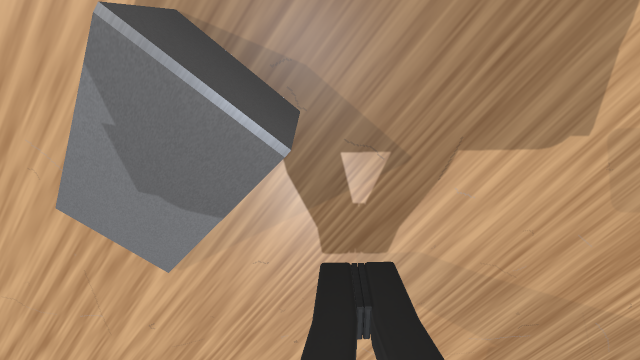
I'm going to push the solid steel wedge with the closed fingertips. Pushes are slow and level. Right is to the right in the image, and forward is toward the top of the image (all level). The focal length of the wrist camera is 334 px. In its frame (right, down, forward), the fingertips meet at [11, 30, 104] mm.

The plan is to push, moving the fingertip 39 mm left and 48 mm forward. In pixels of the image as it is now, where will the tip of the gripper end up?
[211, 125]

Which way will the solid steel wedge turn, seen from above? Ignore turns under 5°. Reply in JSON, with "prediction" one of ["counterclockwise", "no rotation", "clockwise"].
{"prediction": "counterclockwise"}

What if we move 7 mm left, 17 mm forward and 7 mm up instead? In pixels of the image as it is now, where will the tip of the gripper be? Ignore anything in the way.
[336, 246]

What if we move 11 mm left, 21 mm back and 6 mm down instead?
[321, 311]

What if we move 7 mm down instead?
[354, 261]
